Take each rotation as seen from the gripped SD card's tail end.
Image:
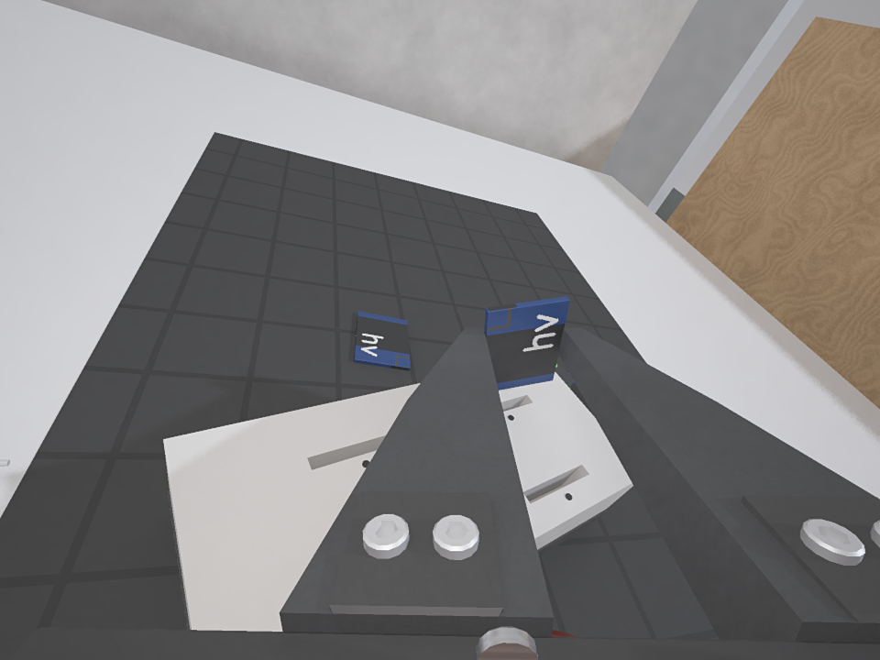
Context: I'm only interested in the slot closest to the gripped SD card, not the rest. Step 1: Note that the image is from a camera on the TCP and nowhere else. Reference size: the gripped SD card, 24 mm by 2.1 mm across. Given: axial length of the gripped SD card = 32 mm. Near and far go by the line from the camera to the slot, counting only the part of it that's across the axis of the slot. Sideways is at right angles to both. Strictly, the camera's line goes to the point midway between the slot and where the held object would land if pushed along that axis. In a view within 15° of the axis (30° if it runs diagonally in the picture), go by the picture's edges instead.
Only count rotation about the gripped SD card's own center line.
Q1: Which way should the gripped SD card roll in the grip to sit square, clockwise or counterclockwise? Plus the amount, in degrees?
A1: clockwise, 13.9 degrees
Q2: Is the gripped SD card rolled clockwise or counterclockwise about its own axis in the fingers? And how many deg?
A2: counterclockwise, 13.9 degrees
